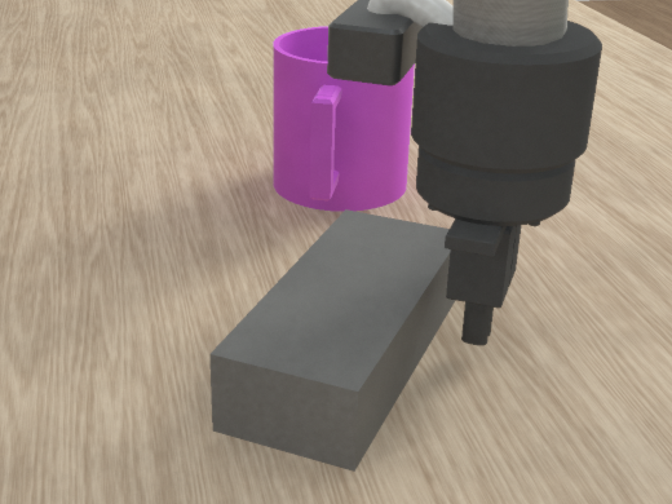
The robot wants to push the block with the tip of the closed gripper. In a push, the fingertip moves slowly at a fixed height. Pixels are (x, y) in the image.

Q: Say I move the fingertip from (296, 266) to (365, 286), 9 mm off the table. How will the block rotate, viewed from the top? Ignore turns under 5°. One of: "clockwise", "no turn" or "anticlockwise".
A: clockwise
